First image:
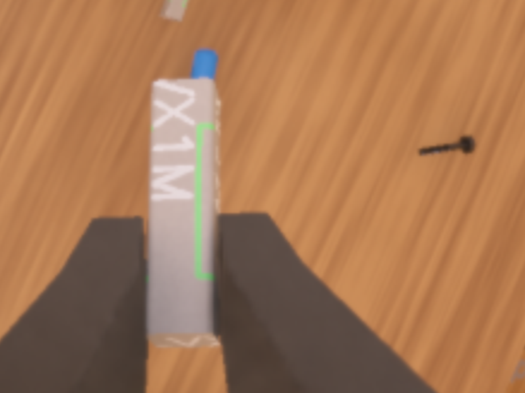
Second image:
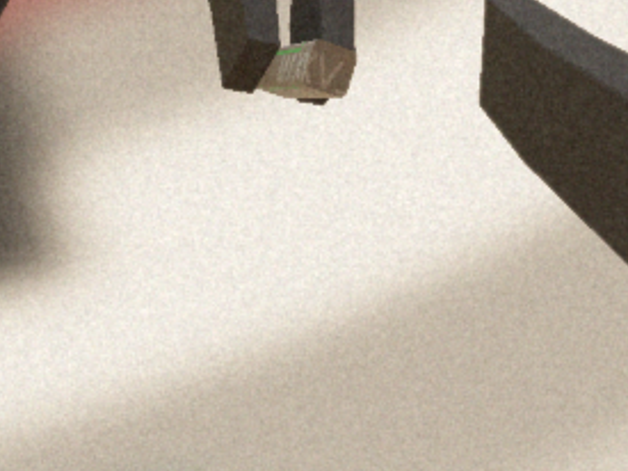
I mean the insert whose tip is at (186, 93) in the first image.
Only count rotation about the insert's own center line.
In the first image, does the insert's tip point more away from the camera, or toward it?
Away

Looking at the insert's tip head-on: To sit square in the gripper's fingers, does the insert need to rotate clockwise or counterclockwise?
Counterclockwise

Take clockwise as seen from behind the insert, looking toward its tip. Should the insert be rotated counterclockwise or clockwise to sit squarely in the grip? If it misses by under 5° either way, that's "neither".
Clockwise

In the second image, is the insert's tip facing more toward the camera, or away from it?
Toward
